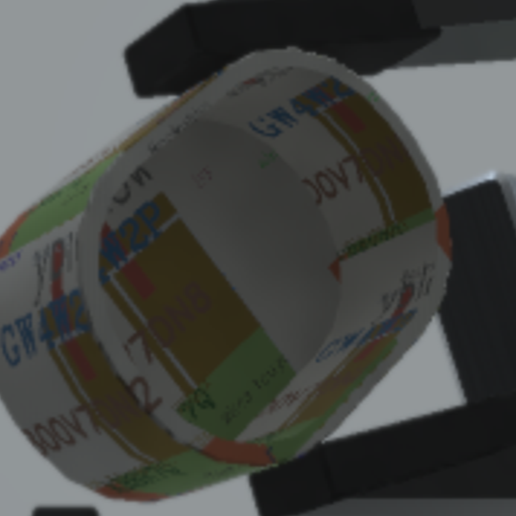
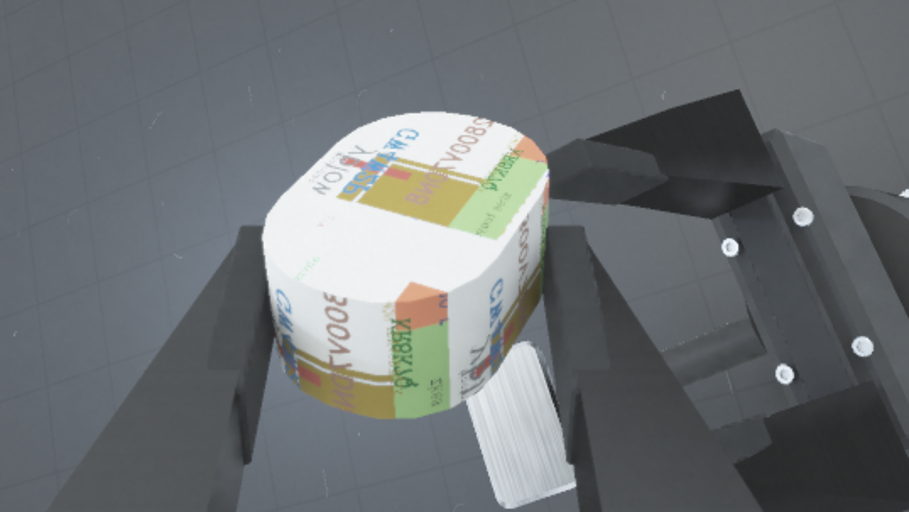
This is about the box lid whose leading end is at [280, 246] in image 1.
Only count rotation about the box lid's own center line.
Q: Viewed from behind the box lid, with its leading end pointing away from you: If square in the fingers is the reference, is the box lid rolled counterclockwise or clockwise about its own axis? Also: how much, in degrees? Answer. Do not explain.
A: Clockwise, 26°
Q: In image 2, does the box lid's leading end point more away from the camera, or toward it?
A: Away
